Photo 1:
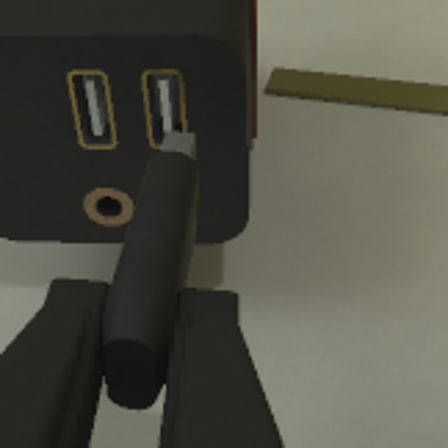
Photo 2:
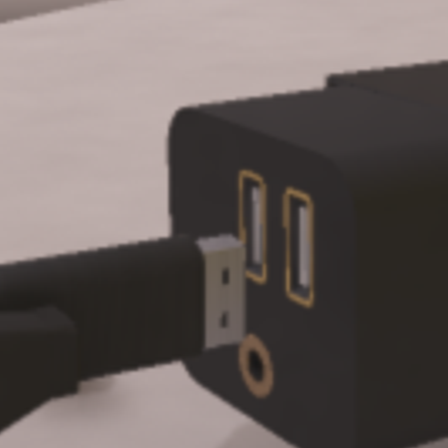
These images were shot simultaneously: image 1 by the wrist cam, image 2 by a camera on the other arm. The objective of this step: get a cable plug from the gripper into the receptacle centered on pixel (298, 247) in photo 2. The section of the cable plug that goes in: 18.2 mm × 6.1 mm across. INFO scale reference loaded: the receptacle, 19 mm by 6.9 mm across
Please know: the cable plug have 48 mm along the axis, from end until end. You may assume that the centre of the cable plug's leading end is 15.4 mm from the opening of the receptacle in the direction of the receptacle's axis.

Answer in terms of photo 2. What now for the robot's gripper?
Swing the cable plug's back end 3 degrees toward the camera, pivoting on its tip. Twist it 5 degrees counterclockwise, as seen from its back end. Move the cable plug 4.9 mm up in the image and 2.9 mm away from the camera. Then slide it straight in.

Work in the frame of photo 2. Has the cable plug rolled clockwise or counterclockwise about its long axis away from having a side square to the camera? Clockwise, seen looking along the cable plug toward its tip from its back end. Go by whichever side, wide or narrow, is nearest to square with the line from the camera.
clockwise
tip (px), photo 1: (179,167)
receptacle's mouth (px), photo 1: (165,110)
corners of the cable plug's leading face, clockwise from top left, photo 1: (165,129), (196,132), (193,202), (164,199)
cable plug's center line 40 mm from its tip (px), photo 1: (141,329)
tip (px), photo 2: (237,288)
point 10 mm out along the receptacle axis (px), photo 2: (250,257)
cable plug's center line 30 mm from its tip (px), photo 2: (75,317)
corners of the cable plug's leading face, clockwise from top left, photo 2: (230,233), (246,245), (244,342), (228,329)
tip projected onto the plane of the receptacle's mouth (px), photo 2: (312,272)
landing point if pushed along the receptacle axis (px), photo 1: (186,123)
